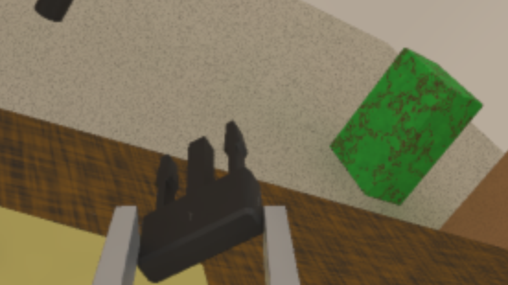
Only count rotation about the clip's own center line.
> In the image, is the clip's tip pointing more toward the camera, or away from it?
Away
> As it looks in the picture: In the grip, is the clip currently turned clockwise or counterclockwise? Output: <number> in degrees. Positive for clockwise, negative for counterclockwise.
-29
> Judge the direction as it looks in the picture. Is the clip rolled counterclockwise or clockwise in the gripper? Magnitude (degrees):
29° counterclockwise
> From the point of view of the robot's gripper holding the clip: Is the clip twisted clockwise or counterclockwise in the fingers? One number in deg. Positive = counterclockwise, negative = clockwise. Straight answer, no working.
29
